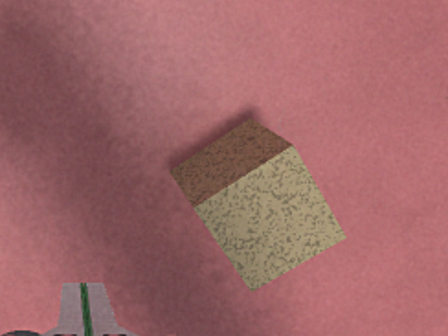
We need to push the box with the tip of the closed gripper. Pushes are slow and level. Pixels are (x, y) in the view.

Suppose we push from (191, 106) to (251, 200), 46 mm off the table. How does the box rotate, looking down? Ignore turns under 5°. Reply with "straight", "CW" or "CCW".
straight
